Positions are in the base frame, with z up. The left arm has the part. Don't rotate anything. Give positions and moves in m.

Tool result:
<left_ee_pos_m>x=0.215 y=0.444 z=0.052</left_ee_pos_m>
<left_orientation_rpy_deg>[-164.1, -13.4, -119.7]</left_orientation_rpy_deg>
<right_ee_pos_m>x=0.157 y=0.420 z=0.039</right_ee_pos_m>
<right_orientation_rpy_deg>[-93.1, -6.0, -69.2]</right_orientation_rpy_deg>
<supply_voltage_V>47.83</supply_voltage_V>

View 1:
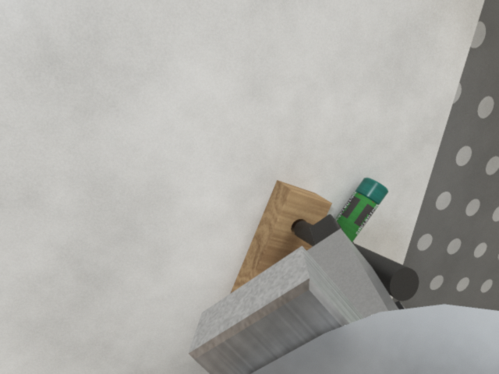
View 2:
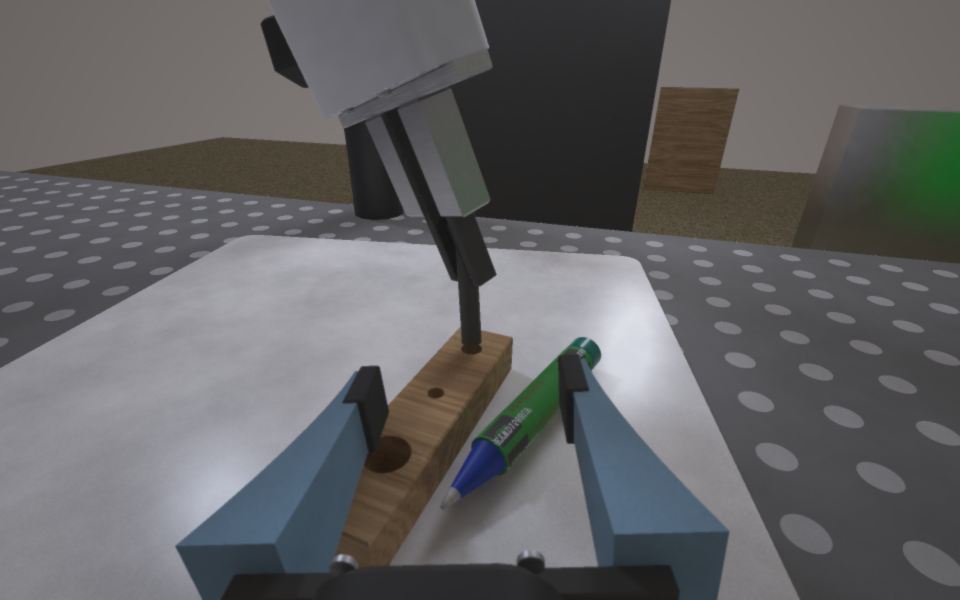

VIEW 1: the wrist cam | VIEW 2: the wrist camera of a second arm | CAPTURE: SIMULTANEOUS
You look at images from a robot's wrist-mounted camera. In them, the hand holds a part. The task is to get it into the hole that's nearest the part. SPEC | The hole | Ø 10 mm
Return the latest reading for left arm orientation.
[-164.1, -13.4, -119.7]
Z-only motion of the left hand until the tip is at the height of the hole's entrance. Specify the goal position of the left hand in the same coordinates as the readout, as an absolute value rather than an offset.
x=0.215 y=0.444 z=0.049
